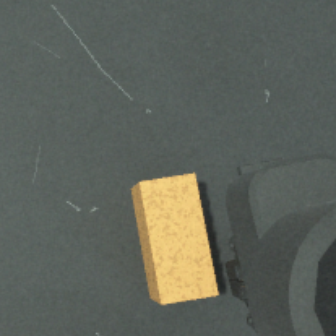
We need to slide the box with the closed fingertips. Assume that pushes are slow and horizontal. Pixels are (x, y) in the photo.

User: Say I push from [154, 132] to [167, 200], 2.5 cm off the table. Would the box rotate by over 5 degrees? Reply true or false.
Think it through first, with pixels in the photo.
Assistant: In the photo, it goes mostly down.
The center of mass is at [171, 238].
The push's line passes through the center of mass.
Pushing down, through the center of mass, slides it with almost no turn.
Answer: false
